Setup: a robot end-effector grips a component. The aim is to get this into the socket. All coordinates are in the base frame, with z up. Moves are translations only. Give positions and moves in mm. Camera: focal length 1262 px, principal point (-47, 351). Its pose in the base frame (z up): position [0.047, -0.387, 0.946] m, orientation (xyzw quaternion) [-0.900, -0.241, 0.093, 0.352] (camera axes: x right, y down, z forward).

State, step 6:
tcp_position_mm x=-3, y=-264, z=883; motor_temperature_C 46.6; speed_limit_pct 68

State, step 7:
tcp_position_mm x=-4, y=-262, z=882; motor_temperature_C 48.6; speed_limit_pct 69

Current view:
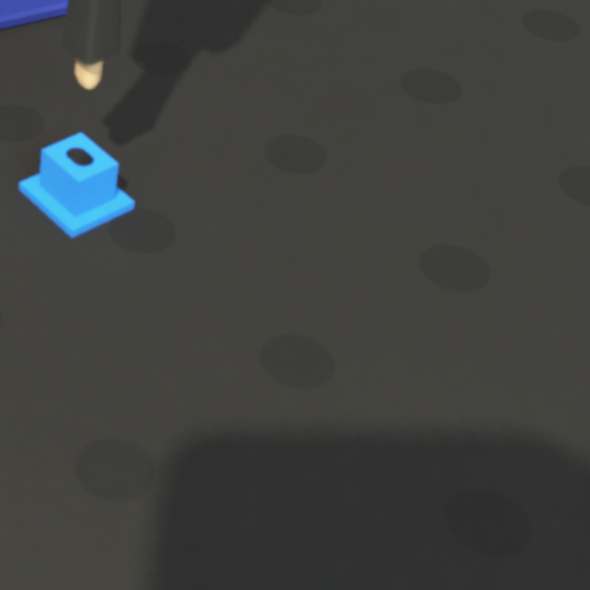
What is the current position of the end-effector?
x=-4, y=-262, z=882
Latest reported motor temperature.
48.6 C
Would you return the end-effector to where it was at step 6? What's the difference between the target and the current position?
x=1, y=-2, z=1
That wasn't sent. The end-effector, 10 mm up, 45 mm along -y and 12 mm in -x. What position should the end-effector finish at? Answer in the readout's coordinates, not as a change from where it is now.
x=-16, y=-307, z=892
